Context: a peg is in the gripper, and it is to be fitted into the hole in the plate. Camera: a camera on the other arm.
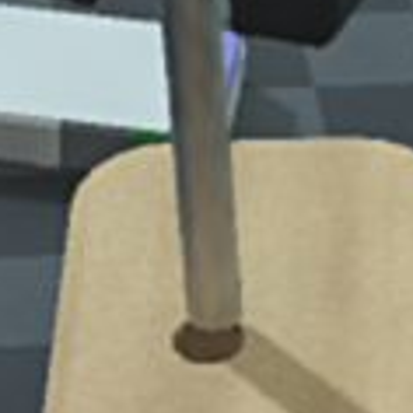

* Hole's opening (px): (208, 340)
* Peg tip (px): (214, 315)
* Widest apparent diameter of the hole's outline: 67 px
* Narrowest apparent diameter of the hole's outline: 43 px
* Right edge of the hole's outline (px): (241, 337)
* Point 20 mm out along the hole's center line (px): (189, 129)
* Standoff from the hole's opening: 1 mm
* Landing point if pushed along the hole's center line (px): (215, 327)
